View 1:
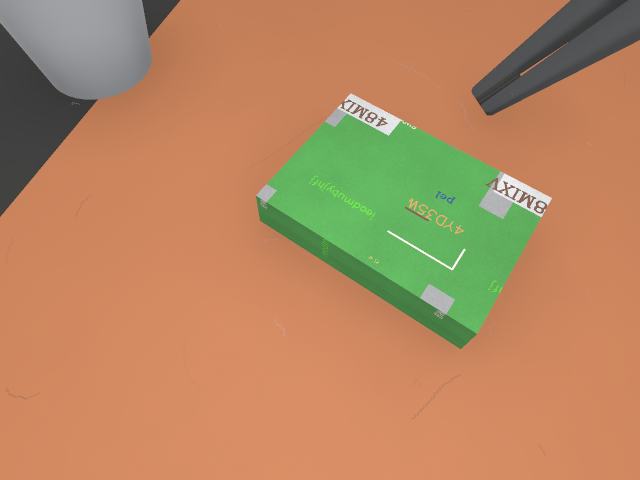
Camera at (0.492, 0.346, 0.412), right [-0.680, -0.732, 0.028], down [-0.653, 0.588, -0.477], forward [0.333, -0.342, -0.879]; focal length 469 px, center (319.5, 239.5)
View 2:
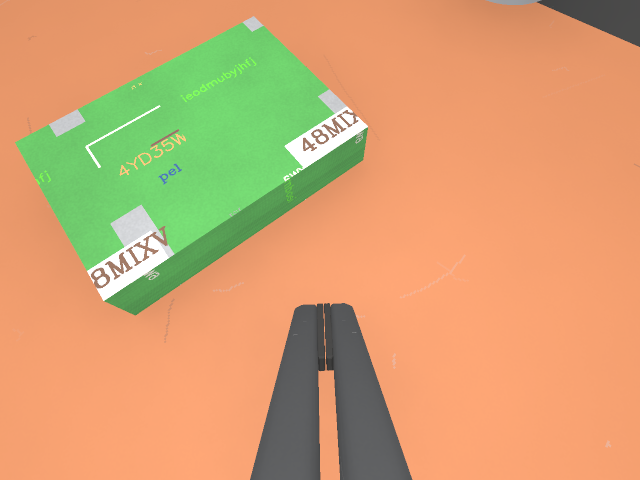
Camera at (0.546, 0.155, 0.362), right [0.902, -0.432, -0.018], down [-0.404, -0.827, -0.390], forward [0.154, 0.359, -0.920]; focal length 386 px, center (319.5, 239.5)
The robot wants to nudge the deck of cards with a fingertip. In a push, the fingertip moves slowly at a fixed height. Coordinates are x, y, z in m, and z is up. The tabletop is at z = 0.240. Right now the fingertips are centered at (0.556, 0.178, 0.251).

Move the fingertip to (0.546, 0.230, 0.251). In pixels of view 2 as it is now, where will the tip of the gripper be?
(228, 184)

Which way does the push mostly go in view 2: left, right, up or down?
up

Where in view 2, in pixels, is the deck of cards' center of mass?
(200, 151)

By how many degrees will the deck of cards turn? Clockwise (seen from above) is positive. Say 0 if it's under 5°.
0

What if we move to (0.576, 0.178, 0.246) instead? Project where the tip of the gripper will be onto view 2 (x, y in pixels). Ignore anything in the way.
(380, 286)

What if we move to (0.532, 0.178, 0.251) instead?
(244, 346)
